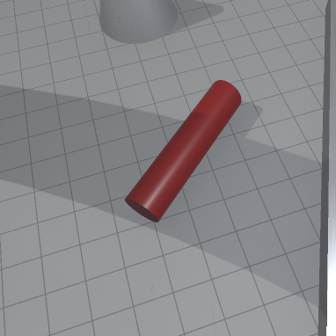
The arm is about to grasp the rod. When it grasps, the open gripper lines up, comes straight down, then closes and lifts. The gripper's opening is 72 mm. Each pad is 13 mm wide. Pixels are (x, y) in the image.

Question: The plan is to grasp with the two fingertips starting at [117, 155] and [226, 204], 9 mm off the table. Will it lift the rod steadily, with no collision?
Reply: Yes
